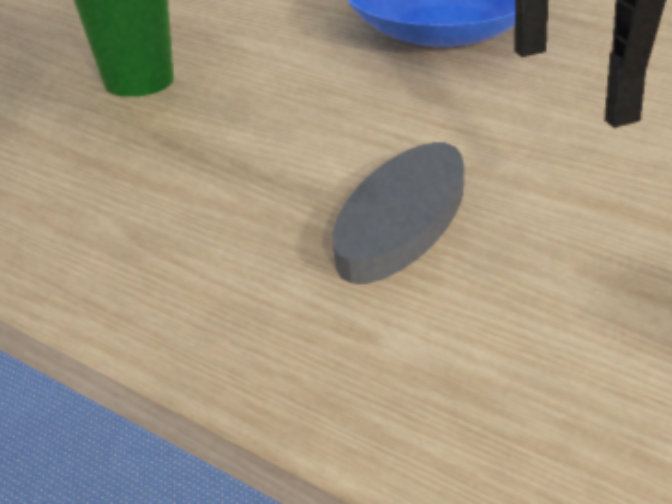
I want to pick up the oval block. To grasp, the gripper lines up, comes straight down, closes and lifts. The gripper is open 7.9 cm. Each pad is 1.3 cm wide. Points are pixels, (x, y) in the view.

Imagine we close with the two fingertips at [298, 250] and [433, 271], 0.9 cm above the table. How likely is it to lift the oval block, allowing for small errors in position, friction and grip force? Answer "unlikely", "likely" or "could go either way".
could go either way
